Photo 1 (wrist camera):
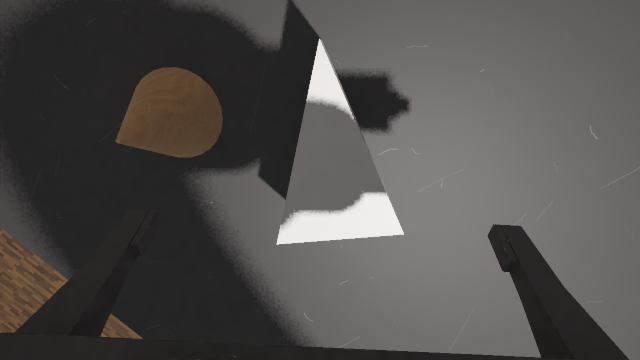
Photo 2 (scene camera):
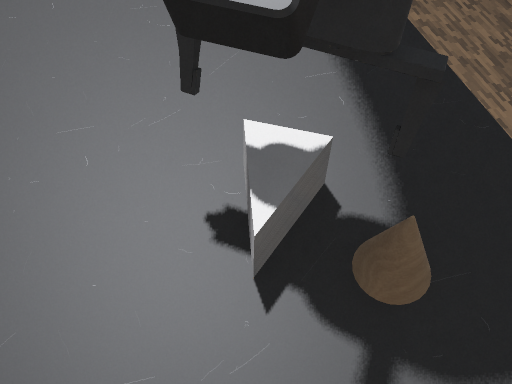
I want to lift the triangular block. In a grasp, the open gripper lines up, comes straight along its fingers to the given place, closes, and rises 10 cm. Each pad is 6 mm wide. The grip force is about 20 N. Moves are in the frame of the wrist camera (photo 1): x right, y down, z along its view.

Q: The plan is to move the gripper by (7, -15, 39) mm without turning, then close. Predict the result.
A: It's held firmly, and lifts cleanly.

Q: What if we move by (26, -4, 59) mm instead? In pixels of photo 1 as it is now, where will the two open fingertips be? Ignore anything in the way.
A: (268, 194) and (483, 203)

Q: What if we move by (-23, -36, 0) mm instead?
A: (86, 103) and (415, 115)

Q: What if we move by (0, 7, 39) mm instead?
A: (201, 223) and (444, 233)

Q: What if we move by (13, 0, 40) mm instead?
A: (231, 206) and (474, 216)

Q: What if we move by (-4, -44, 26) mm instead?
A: (179, 97) and (446, 107)

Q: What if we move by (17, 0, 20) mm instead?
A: (228, 210) and (509, 221)

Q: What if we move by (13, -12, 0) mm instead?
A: (199, 178) and (529, 191)
